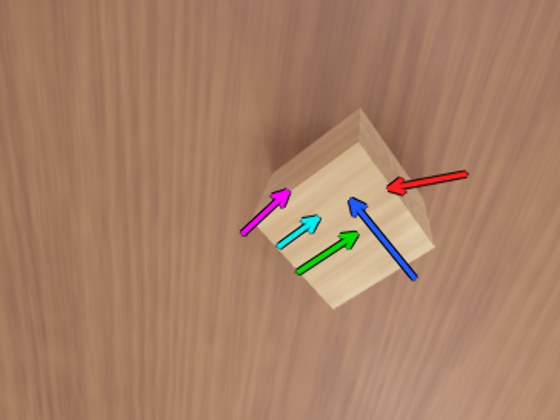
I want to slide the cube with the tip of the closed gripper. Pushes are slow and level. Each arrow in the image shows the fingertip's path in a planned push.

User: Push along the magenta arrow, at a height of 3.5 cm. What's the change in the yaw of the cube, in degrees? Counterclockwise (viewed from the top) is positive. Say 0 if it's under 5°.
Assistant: -25
